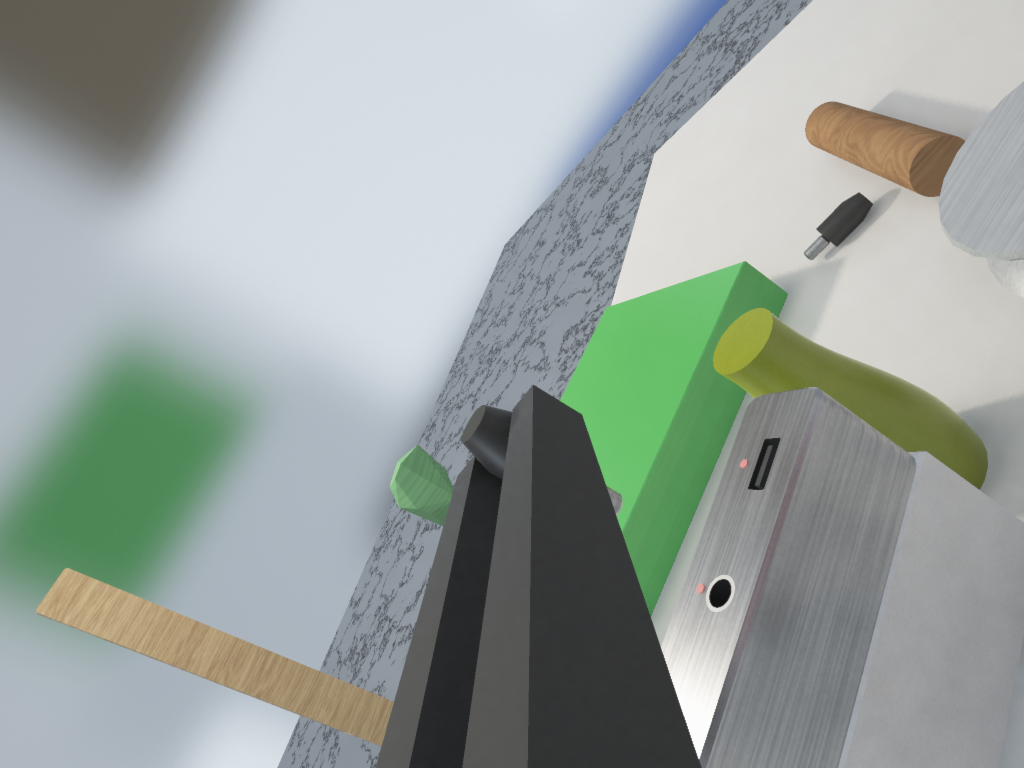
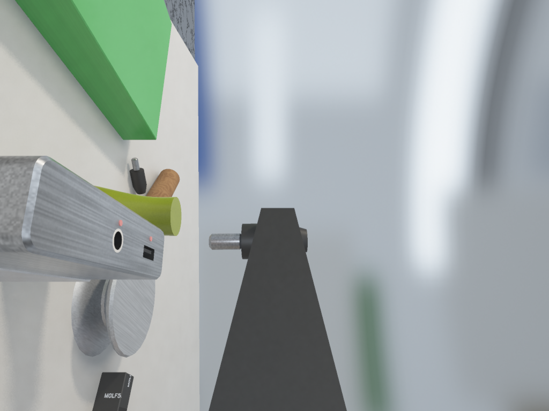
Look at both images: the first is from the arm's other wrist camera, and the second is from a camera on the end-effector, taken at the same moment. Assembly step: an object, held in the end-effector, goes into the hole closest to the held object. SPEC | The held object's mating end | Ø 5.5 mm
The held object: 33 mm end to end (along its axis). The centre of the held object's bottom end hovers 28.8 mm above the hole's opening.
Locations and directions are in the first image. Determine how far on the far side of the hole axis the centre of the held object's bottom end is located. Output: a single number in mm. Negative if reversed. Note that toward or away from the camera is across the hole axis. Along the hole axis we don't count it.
1

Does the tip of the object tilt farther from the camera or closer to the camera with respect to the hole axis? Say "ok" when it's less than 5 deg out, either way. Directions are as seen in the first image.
ok

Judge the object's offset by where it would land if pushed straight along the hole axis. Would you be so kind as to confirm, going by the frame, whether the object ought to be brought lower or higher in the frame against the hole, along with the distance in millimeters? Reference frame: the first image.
Lower, 4 mm

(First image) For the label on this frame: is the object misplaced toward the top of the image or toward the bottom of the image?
Top

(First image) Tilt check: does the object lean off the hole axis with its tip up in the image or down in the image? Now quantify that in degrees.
down, 0.8 deg

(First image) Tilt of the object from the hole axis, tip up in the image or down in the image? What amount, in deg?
down, 0.8 deg
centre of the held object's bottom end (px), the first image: (616, 508)
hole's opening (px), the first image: (720, 593)
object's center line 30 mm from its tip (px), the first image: (485, 430)
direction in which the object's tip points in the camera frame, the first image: [0.82, 0.51, 0.27]
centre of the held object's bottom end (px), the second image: (209, 241)
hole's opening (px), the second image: (117, 240)
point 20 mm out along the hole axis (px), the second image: (179, 240)
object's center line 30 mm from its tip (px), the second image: (298, 240)
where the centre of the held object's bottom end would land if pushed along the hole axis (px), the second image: (124, 241)
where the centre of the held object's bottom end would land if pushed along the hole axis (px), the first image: (726, 571)
